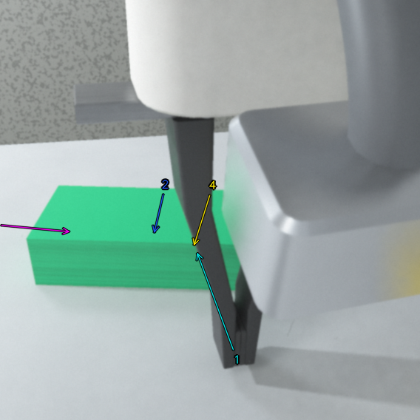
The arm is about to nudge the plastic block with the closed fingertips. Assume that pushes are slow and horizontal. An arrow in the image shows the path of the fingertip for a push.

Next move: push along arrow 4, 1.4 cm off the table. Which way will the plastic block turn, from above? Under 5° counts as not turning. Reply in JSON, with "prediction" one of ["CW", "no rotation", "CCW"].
{"prediction": "CW"}
